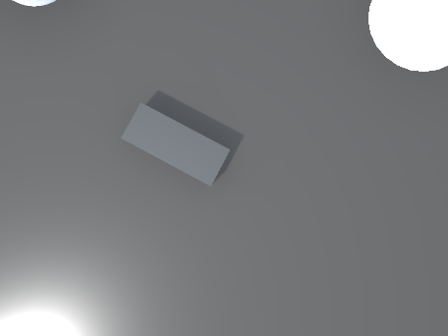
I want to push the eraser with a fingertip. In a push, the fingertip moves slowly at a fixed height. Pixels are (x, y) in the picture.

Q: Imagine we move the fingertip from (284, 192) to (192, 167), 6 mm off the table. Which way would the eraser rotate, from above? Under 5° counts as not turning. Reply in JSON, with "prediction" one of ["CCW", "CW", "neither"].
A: {"prediction": "CW"}

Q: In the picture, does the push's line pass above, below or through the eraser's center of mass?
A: Below it

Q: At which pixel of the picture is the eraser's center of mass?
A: (176, 144)
